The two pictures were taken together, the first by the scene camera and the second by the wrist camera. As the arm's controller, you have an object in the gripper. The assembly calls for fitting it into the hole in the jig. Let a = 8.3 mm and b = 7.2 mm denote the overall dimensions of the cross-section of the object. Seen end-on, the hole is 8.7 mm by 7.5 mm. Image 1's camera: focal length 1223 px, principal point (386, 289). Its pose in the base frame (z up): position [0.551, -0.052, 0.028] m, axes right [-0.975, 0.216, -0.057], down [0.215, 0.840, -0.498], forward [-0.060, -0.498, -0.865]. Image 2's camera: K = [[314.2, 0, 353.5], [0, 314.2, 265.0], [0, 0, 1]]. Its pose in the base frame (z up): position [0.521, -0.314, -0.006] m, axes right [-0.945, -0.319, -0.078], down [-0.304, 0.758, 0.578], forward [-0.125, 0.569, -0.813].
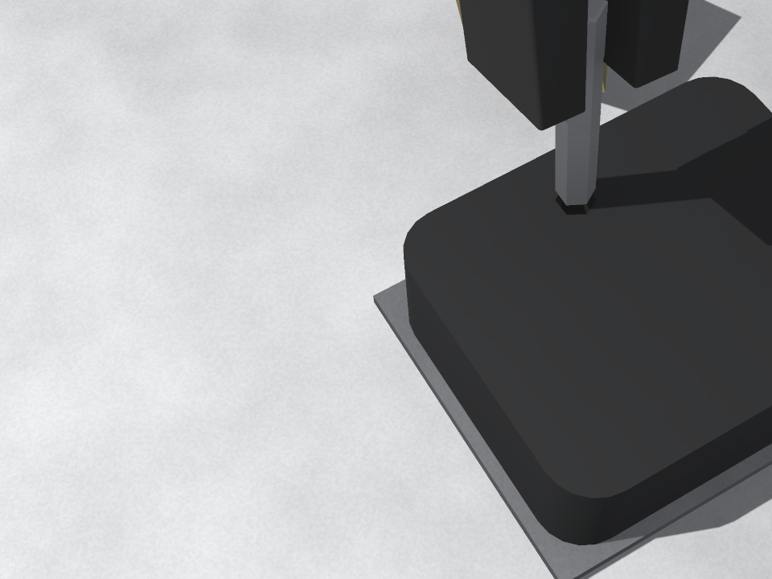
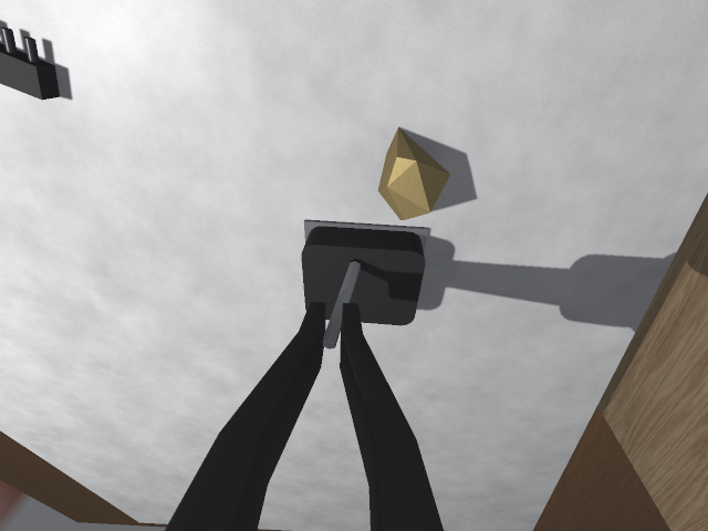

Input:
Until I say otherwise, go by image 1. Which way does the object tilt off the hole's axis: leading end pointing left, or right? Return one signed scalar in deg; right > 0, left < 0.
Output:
2.5
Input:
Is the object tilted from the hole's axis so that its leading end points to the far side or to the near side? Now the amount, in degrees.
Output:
far side, 9.3°
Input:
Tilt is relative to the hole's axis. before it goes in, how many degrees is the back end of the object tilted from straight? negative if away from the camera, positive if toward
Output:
+9.3°
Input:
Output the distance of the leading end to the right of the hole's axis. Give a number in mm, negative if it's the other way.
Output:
-0.3
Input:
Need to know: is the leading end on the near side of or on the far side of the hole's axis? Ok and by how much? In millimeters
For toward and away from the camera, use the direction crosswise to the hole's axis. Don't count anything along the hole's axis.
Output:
far side, 0.5 mm
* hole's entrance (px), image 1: (575, 199)
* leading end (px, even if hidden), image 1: (575, 190)
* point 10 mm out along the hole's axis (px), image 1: (579, 172)
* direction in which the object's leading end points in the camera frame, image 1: [0.13, 0.36, 0.92]
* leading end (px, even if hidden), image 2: (355, 265)
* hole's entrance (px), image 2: (355, 263)
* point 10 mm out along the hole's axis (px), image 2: (354, 272)
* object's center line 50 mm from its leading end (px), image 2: (337, 319)
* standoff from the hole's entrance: 2.7 mm
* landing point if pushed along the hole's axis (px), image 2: (355, 262)
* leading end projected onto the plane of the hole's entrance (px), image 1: (574, 197)
